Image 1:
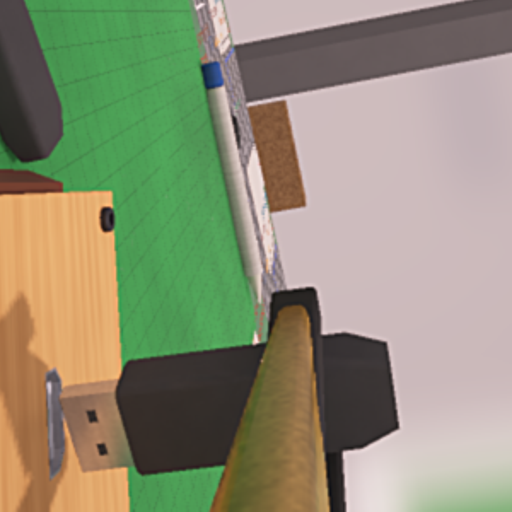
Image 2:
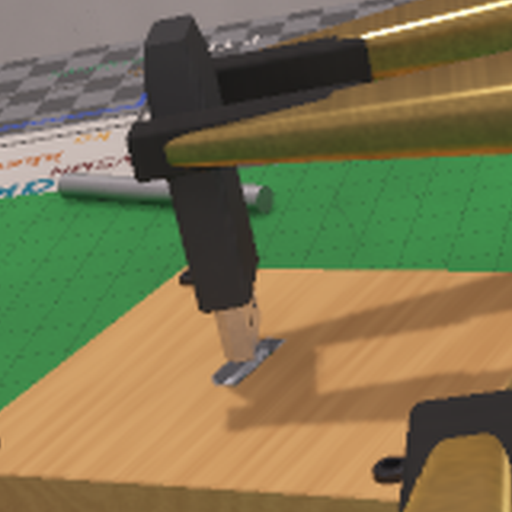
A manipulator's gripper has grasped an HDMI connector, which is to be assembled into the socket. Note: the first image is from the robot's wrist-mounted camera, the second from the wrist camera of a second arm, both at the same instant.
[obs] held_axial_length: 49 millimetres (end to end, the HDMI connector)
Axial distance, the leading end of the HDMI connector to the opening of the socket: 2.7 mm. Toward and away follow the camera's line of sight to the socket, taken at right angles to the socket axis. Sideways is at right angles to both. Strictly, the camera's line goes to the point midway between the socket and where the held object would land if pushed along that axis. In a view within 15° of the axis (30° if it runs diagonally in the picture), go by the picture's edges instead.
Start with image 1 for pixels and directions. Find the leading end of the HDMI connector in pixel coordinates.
[74, 425]

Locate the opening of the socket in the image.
[55, 420]

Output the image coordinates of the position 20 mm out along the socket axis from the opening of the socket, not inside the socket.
[184, 410]

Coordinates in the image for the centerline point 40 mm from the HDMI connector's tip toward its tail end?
[333, 392]

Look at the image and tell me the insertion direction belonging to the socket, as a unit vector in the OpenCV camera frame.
[-0.99, 0.09, 0.06]

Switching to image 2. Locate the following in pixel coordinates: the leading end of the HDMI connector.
[243, 341]

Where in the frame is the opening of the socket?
[245, 361]

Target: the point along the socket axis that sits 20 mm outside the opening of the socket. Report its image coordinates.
[219, 235]

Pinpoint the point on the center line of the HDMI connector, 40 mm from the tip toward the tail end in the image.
[182, 89]

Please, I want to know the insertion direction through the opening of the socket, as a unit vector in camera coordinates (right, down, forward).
[0.15, 0.96, 0.25]

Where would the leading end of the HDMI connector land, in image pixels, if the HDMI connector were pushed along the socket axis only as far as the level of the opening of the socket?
[246, 358]

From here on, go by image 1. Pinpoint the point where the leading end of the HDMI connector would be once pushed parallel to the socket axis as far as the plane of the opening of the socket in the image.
[56, 426]

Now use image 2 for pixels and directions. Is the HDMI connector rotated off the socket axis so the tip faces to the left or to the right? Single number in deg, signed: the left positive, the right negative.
-2

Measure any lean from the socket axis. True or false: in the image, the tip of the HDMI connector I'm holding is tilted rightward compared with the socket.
True

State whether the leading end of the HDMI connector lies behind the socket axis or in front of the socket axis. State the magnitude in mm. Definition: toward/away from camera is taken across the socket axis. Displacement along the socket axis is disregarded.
Behind, 1.1 mm

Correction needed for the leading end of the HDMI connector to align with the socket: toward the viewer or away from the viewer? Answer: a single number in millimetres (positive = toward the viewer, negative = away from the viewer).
1.1

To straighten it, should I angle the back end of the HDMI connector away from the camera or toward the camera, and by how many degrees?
Away from the camera, 2 degrees

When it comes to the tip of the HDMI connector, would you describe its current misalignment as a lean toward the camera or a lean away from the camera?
Away

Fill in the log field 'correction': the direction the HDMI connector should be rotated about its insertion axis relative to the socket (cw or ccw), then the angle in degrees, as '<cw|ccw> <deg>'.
cw 25

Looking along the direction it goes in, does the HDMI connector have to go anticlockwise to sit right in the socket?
No

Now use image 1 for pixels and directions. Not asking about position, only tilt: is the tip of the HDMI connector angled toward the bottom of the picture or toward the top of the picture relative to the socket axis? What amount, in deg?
Down, 3°

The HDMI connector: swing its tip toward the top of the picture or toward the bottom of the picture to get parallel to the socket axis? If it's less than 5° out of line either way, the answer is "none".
none
